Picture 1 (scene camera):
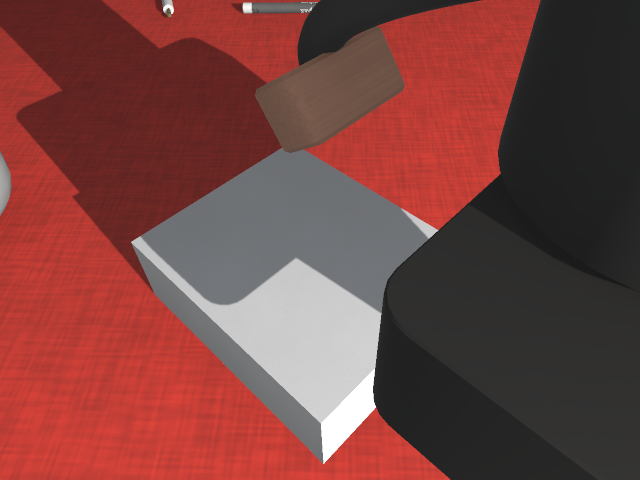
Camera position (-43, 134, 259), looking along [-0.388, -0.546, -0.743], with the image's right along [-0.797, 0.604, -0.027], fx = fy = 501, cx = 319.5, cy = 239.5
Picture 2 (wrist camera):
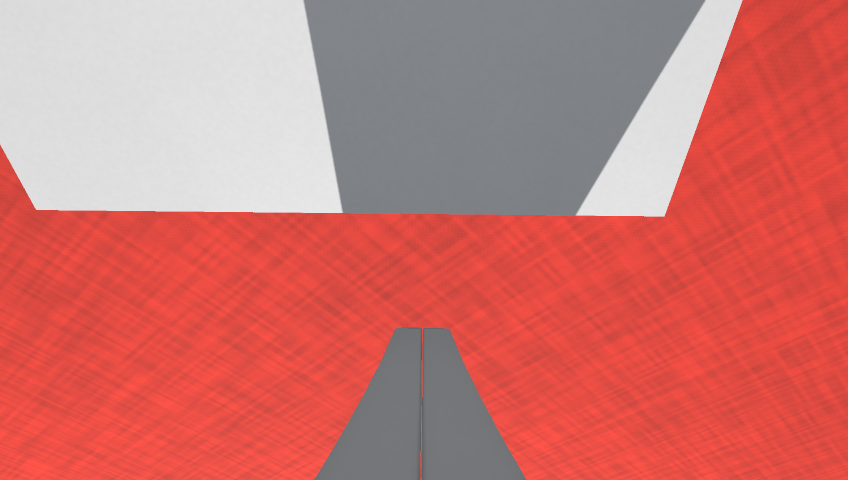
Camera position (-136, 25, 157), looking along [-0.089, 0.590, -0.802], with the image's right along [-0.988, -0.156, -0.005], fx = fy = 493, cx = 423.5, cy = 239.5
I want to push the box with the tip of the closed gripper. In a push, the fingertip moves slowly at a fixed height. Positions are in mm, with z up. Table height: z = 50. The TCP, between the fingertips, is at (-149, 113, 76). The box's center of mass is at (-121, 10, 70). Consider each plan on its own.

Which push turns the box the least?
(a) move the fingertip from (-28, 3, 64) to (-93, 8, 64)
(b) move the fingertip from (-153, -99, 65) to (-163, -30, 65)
(a)

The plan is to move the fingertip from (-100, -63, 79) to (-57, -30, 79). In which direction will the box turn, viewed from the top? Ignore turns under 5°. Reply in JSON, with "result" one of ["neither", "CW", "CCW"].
{"result": "CCW"}

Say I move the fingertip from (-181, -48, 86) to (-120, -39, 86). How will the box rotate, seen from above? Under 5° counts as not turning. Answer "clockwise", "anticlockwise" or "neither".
anticlockwise
